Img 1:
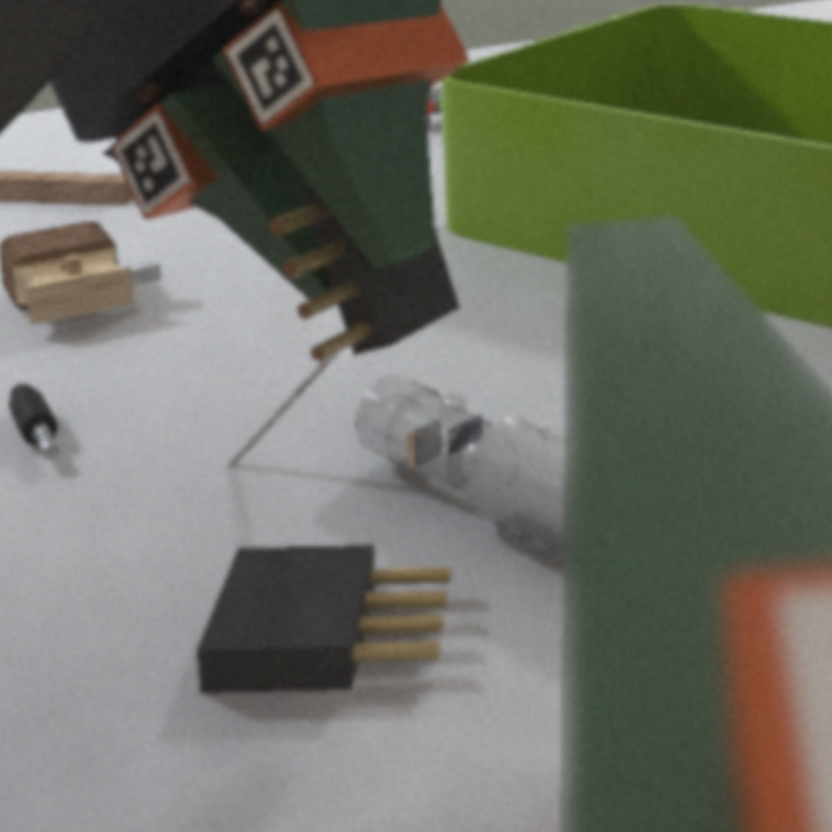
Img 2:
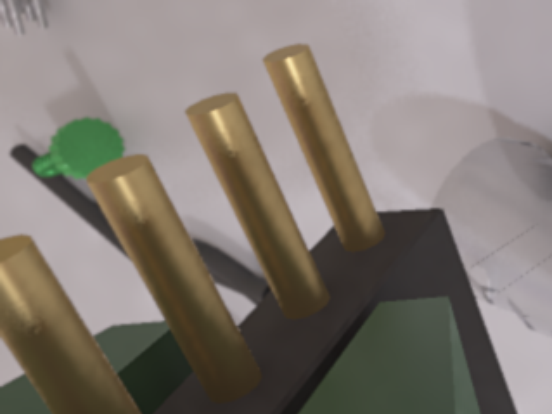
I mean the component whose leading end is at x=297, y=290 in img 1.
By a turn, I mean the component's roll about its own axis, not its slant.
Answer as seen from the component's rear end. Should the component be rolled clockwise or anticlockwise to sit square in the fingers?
Clockwise
